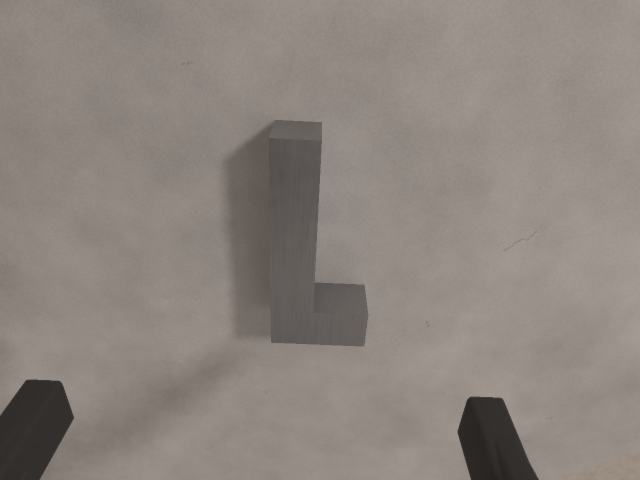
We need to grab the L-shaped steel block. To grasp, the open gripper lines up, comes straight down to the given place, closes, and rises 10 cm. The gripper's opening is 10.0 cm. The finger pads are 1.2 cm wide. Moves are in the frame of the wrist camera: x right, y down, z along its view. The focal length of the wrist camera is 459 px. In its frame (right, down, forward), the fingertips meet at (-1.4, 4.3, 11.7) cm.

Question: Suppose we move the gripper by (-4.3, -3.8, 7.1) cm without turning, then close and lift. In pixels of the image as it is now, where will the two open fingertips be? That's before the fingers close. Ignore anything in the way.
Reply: (57, 246) and (302, 257)

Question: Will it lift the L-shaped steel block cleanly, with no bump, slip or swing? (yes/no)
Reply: no

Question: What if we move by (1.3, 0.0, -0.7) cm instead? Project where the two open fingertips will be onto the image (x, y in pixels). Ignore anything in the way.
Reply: (105, 410) and (523, 426)
